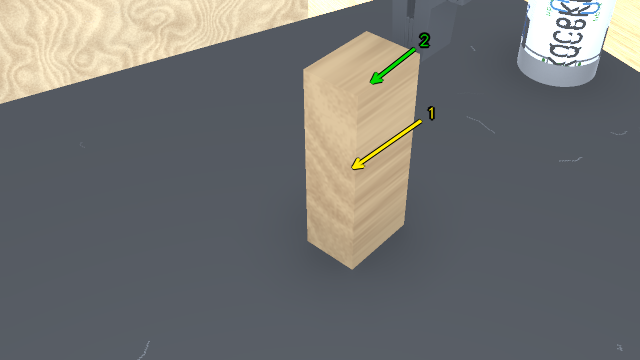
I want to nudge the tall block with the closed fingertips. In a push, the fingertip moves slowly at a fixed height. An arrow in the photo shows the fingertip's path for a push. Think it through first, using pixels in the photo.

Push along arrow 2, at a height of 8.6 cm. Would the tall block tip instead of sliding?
Center of mass: (359, 155)
Path: (413, 49) to (372, 81)
The push is 8.6 cm up, and the edge of the base is 2.0 cm past the center of mass.
Tipping takes table friction over about 0.2, and most tables have more.
Answer: Yes
